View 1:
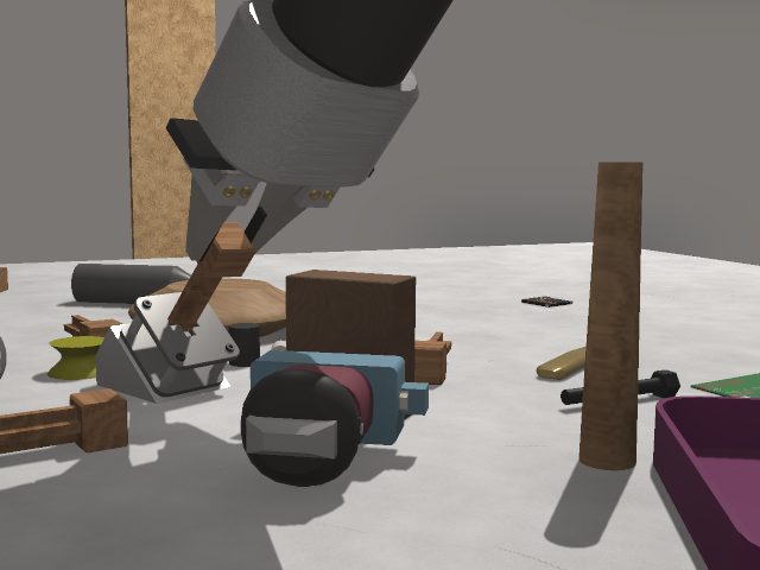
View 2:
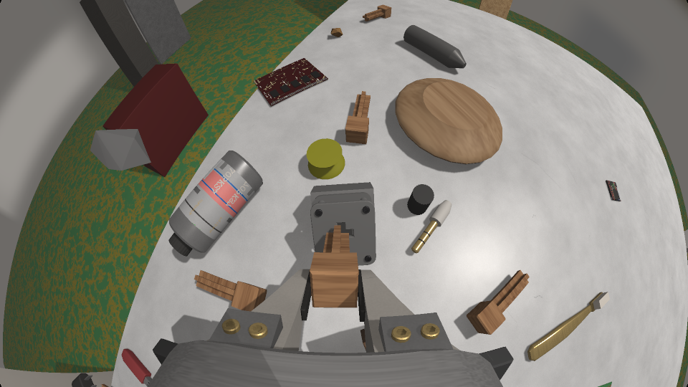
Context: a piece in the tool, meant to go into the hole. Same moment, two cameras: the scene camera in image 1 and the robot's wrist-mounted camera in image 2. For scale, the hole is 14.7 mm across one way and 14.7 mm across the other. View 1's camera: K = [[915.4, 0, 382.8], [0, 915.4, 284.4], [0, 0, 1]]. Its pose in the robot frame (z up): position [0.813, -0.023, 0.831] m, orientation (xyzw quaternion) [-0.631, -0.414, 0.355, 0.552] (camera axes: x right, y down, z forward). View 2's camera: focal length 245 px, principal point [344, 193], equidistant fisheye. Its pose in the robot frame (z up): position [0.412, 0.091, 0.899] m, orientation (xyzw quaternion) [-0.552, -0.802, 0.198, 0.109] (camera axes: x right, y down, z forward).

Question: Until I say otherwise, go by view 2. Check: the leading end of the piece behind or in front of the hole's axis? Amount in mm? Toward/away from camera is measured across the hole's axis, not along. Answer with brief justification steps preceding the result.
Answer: View 2: tip at [337, 235], hole at [341, 233]
View 1: tip at [181, 320], hole at [184, 324]
Let g be the gap along the axis, d the offset away from view 2's camera, and s the offset to the right in view 2
s ≈ -2.5 mm
In view 2 it looks 1.2 mm out along the axis: 0.4 g + 0.92 d + 0.02 s = 1.2
In view 1 it looks 0.8 mm out along the axis: 0.76 g - 0.47 d + 0.44 s = 0.8
Solving: g = 2.6 mm, d = 0.2 mm
So: behind, 0.2 mm

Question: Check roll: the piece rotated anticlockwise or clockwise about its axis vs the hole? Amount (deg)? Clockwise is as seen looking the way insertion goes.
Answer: clockwise, 4°

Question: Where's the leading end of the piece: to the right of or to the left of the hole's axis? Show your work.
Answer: Tip at [337, 235], hole at [341, 233]
Gap along the axis ≈ 2.7 mm
Pushed straight in, it lands at [337, 234]
Its miss has a component of 4.0 px to the left
Scale that way ≈ 1.58 px/mm
Offset = 4.0 / 1.58 = 2.5 mm
So: left

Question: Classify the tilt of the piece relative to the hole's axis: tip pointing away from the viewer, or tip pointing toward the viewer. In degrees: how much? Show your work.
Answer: If it were straight, the piece would be seen about 24° from end-on
It's seen about 24° from end-on
Its rear end leans 24 - 24 = 0°
So: 0°

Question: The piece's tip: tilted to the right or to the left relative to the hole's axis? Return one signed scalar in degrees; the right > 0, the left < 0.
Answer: 0

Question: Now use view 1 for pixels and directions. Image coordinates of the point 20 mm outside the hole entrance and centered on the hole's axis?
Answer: [199, 295]

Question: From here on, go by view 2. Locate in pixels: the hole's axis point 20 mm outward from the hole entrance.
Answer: [341, 248]

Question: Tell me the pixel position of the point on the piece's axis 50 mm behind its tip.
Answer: [334, 281]

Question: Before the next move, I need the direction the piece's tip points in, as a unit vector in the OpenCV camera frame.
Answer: [0.00, -0.25, 0.97]

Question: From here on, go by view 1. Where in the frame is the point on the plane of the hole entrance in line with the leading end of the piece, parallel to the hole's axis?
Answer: [179, 324]

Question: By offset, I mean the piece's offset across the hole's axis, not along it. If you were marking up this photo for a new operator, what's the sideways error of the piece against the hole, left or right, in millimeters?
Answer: Left, 1.7 mm
